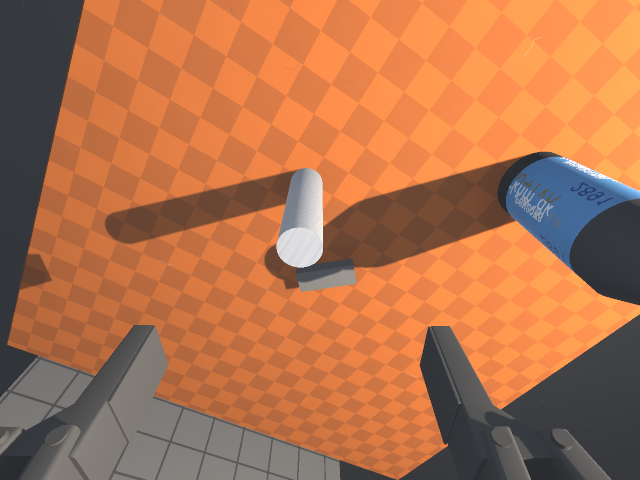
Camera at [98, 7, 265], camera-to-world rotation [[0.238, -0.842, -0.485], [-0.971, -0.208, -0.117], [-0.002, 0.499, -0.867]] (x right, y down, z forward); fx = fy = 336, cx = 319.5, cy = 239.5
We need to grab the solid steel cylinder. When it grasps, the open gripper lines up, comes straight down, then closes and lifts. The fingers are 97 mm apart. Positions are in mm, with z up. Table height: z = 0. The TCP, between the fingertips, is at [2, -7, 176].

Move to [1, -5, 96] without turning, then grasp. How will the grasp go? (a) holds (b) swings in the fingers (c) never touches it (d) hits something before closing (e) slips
a

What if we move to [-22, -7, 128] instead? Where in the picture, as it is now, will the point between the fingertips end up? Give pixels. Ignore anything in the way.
[290, 307]

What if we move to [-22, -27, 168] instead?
[328, 378]

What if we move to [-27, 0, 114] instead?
[280, 295]

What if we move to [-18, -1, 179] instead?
[268, 385]
